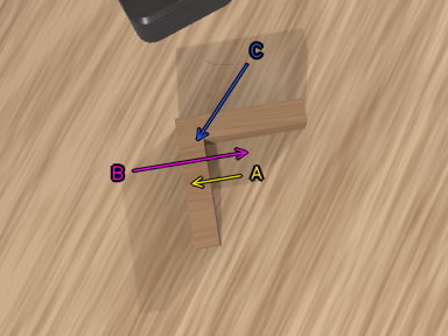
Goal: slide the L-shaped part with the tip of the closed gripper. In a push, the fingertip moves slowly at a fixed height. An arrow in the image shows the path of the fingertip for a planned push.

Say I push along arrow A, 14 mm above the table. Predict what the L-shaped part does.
It slides, and turns clockwise by about 10° (seen from above).
